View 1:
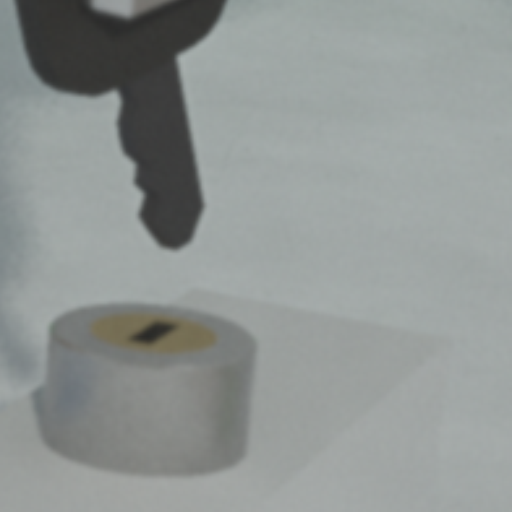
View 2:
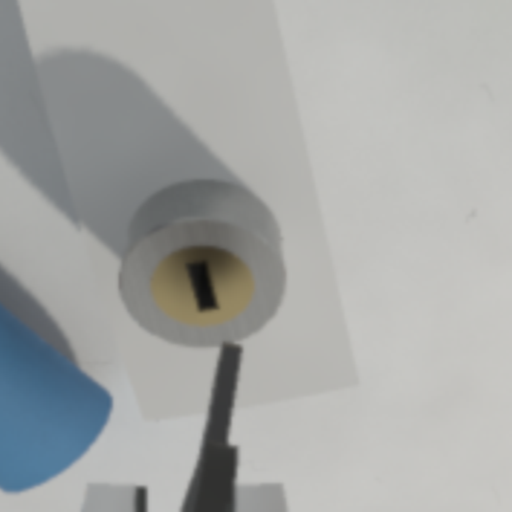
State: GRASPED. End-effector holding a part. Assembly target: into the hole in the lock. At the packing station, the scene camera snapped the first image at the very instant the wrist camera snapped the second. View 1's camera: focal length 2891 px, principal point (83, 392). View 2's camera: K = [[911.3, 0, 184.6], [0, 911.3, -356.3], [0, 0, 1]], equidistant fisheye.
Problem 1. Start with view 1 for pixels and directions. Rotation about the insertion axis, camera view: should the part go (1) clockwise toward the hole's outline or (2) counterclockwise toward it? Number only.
2
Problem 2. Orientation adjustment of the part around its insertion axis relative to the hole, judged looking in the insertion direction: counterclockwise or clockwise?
counterclockwise
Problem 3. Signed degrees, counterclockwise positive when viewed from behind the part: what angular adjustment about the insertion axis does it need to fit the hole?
+22
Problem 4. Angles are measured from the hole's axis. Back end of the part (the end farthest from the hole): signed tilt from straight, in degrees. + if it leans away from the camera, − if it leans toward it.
-10°
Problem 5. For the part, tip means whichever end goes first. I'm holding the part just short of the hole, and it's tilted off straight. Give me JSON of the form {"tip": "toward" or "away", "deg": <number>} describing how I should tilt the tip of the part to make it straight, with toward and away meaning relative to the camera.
{"tip": "toward", "deg": 10}
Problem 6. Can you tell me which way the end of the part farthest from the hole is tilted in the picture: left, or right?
Left
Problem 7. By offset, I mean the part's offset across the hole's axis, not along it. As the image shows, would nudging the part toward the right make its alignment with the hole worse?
Yes
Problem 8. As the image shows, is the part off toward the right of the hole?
Yes
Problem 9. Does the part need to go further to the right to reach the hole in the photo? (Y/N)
N
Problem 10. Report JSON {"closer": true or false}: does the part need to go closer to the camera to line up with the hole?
{"closer": false}
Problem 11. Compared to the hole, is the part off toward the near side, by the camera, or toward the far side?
Toward the near side, 4.5 mm.
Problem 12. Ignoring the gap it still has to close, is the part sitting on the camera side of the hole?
Yes
